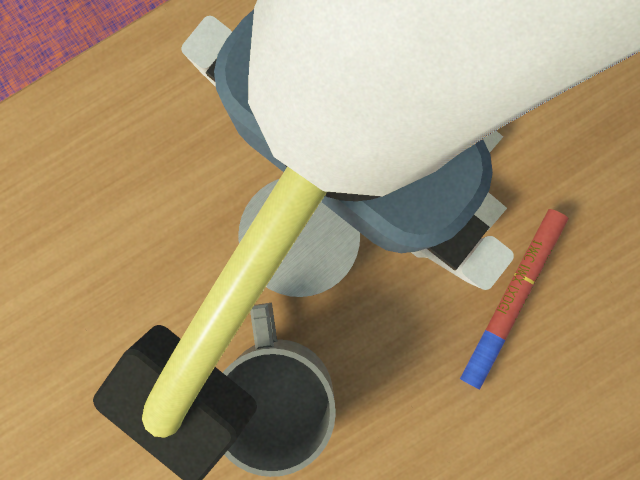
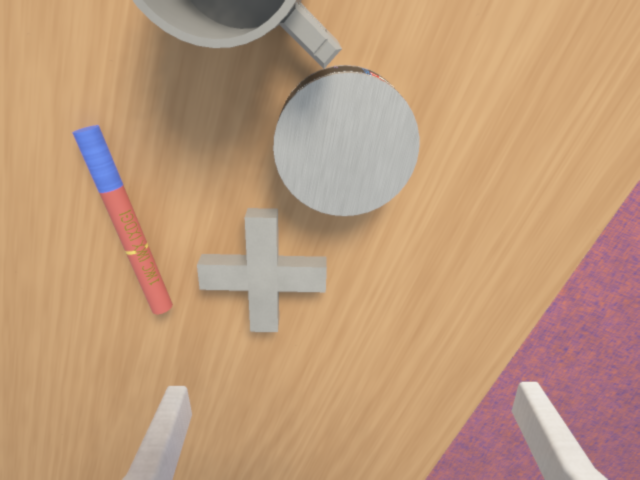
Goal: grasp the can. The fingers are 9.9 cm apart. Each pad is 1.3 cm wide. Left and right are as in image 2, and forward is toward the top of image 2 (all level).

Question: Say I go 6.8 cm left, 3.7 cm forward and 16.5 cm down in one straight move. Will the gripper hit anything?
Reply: Yes.
